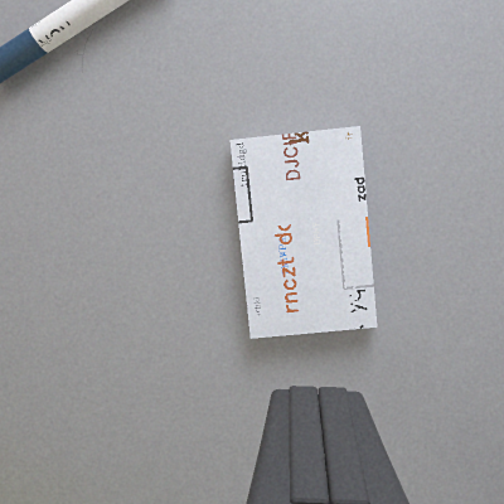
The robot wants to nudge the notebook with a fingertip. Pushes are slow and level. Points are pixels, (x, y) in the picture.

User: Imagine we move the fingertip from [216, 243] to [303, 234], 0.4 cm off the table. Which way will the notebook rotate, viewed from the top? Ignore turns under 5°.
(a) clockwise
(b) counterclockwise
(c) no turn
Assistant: c

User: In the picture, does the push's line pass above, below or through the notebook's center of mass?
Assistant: Through it

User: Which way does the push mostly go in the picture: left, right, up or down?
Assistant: right
